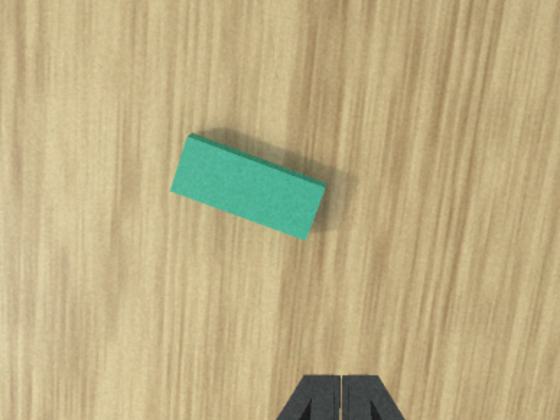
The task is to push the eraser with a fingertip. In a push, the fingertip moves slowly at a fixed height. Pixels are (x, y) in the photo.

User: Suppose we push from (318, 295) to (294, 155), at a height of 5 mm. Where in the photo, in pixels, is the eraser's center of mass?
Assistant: (249, 186)

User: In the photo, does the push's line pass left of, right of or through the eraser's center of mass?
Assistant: Right of it

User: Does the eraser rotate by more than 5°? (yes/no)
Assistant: yes
